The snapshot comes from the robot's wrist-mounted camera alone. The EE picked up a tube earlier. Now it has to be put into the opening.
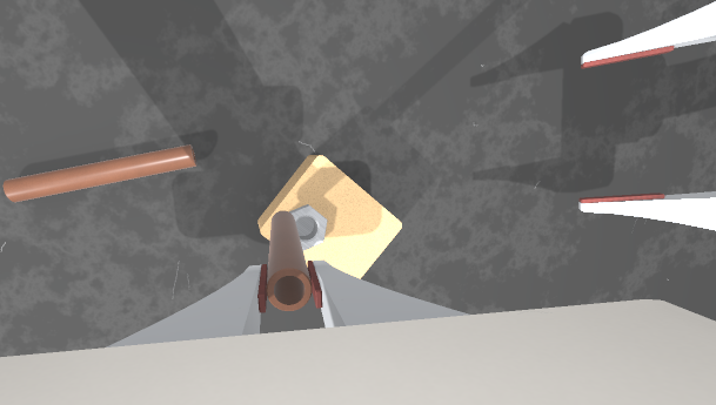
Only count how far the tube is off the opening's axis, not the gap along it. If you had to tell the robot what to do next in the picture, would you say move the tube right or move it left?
I'd say move it right.
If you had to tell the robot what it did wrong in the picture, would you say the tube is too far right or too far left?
I'd say it's too far left.
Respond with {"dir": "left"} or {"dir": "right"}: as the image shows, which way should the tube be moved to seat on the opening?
{"dir": "right"}
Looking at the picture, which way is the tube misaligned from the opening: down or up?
Up
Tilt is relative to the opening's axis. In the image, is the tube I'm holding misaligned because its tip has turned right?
Yes
